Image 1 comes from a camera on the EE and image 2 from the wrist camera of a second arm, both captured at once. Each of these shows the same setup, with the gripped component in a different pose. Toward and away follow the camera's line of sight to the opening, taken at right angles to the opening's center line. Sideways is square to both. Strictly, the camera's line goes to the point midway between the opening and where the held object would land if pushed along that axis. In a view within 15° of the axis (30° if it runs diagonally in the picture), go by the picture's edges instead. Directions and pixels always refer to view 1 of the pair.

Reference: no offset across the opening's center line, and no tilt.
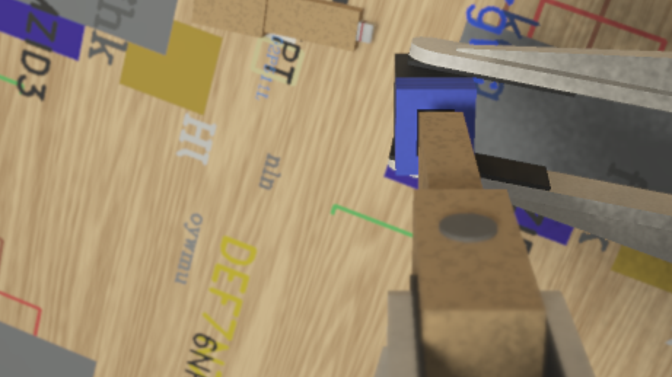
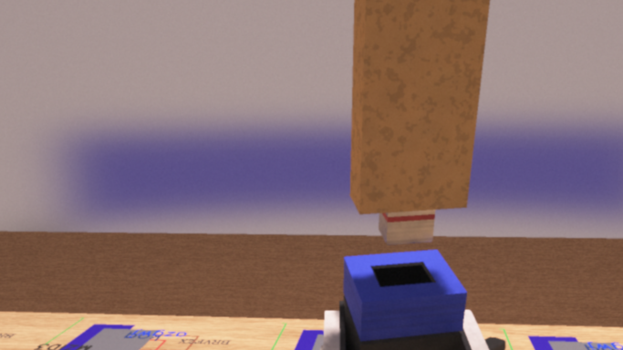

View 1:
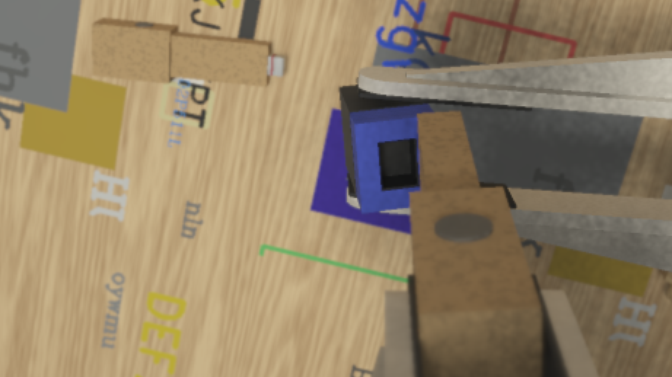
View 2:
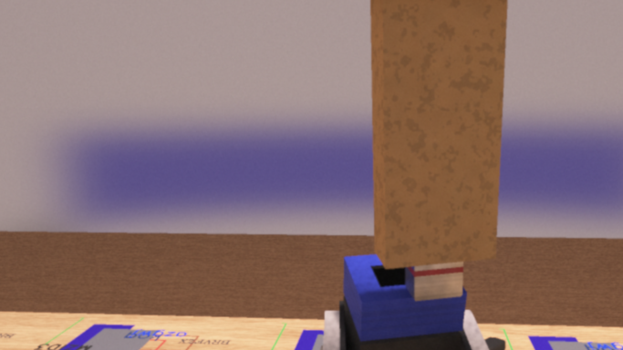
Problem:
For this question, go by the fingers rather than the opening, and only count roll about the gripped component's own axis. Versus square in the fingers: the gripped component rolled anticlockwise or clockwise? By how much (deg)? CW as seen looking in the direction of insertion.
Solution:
Anticlockwise, 3 degrees

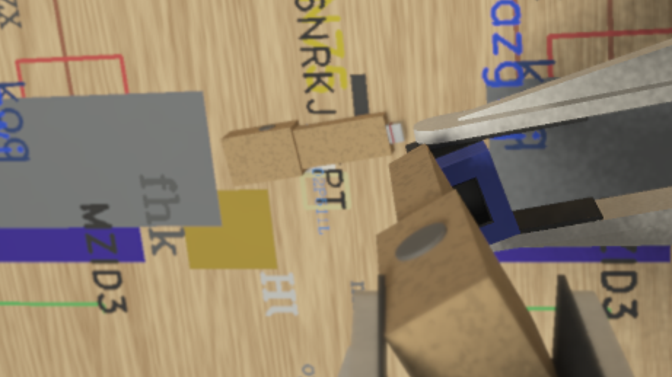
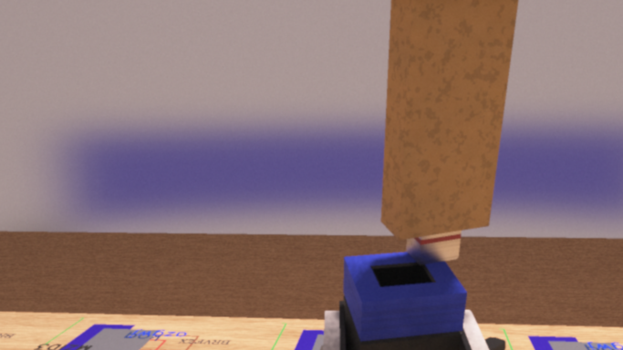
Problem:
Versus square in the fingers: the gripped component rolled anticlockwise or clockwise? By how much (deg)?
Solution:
Anticlockwise, 31 degrees
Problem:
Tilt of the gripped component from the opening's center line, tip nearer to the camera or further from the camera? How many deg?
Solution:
0 degrees
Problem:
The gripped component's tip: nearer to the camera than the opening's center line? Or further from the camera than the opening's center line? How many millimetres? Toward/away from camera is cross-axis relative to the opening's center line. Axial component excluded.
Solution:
Nearer, 5.9 mm
